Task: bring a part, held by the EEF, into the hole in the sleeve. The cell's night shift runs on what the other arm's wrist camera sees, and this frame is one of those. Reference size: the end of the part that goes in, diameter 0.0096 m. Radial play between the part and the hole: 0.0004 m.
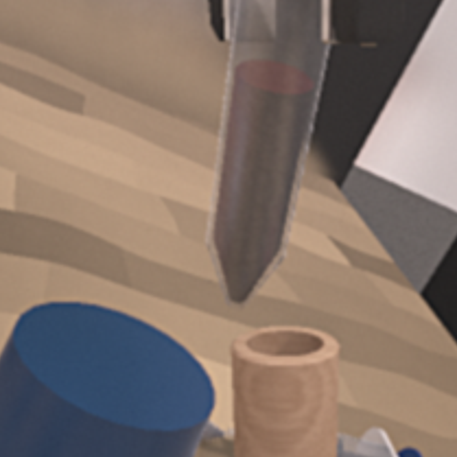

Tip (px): (236,303)
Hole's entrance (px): (285,343)
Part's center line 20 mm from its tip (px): (260,159)
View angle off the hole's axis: 70.2°
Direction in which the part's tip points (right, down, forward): [-0.21, 0.72, 0.66]
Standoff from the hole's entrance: 6.1 mm
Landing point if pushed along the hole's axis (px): (237,348)
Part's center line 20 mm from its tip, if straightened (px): (231,139)

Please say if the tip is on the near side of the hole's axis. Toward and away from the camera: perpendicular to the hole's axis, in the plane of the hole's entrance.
Yes

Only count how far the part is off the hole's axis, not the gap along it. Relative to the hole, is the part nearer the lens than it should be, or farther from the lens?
Nearer

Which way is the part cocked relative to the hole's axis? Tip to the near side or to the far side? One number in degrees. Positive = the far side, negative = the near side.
19.7

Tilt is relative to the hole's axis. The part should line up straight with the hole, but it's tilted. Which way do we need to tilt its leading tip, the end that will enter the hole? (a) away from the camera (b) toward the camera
b

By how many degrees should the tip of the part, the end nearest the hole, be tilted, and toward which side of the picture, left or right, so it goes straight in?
9.7° to the right

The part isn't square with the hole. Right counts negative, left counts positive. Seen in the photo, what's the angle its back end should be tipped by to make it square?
9.7°
